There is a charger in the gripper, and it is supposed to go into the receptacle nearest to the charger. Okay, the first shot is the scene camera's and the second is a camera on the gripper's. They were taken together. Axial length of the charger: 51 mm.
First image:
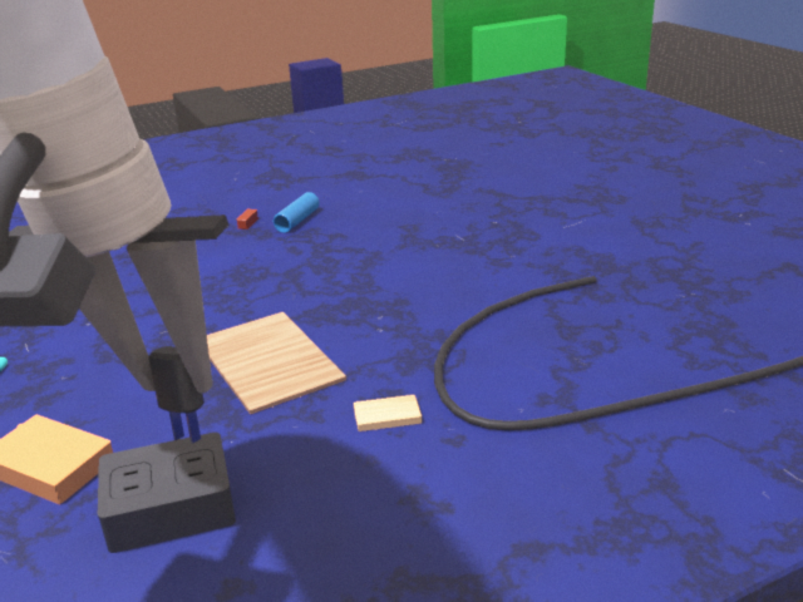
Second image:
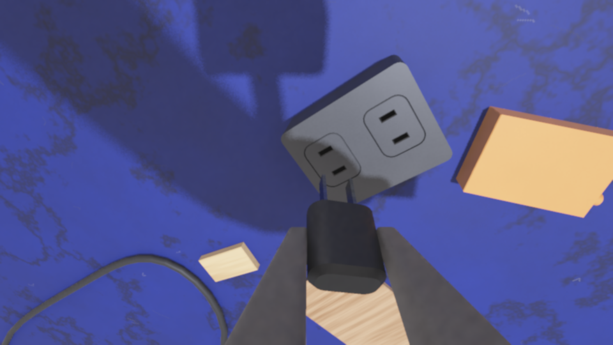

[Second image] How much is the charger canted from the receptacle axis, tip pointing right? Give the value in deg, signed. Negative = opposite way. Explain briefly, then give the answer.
Tip at (335, 180)
50 mm back along its center line: (347, 280)
If it were straight, that would be at (325, 257)
The difference has a component of 26.2 px right
At about 3.07 px/mm, that's 26.2 / 3.07 = 8.5 mm
Its tail end leans asin(8.5 / 50) = 10° that way, so its tip points left
Answer: -10
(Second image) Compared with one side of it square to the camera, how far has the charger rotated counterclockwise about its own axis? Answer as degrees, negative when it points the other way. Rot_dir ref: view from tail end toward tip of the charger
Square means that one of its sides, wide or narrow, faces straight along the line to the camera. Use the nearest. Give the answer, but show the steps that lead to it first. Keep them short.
Across its tip, its midline runs from (320, 178) to (350, 183)
Square to the camera, that would run from (320, 182) to (350, 179)
So it's rolled about 20° clockwise
Answer: -20
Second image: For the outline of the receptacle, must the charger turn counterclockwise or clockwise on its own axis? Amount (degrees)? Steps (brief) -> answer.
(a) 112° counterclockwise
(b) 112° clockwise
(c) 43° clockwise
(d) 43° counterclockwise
Across its tip, its midline runs from (320, 178) to (350, 183)
Matched to the receptacle, that would run from (327, 171) to (343, 189)
So it's rolled about 43° counterclockwise
Answer: c
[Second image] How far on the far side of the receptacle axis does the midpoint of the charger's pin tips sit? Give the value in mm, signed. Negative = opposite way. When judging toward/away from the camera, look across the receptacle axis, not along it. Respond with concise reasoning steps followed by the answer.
The second image: tip at (335, 180), receptacle at (332, 161)
The first image: tip at (187, 440), receptacle at (194, 466)
Let g be the gap along the axis, d the offset away from the second image's camera, and s the offset to the right in the second image
s ≈ 2.9 mm
In the second image it looks 8.7 mm out along the axis: 0.44 g + 0.9 d - 0.02 s = 8.7
In the first image it looks 14.8 mm out along the axis: 0.79 g + 0.46 d + 0.42 s = 14.8
Solving: g = 16.1 mm, d = 1.9 mm
Answer: 1.9
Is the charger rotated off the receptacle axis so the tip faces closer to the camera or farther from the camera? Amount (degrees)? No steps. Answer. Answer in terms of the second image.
12° closer
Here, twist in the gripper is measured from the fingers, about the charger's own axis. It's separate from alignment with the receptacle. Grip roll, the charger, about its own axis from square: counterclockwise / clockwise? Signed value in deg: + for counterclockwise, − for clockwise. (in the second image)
-12
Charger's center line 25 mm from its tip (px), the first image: (179, 396)
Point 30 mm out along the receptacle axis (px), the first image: (185, 422)
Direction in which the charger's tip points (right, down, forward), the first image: [0.11, 0.97, 0.24]
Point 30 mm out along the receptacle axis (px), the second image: (327, 192)
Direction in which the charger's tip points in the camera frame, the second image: [-0.01, -0.66, 0.75]
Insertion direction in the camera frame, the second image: [0.15, -0.47, 0.87]
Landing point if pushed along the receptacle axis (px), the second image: (337, 165)
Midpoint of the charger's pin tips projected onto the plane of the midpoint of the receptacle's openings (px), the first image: (192, 463)
